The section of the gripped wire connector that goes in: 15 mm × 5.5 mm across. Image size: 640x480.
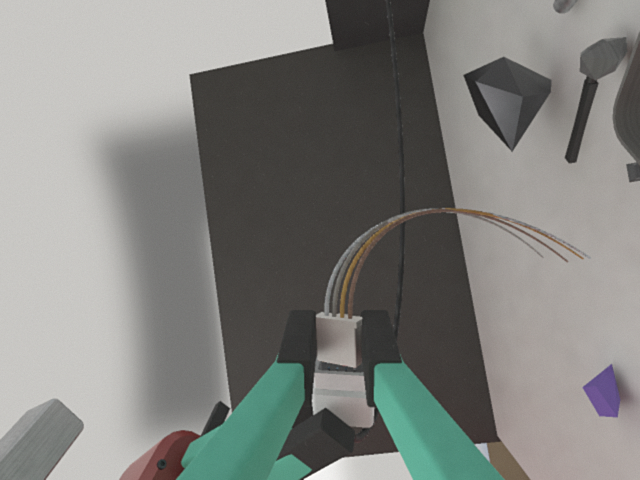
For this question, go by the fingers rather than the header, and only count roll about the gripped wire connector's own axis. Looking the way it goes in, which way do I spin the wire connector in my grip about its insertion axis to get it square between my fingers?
Counterclockwise
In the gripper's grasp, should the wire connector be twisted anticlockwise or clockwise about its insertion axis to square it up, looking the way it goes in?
Anticlockwise
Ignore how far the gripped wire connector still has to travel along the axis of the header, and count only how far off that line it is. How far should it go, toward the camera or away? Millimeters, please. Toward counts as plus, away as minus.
-1.8 mm
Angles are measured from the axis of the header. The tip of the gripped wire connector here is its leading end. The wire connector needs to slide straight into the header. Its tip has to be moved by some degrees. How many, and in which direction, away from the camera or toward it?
20 degrees, away from the camera.
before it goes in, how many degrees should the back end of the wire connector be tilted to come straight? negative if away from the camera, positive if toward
+20°
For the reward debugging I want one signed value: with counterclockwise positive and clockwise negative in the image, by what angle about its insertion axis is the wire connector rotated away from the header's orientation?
-21°
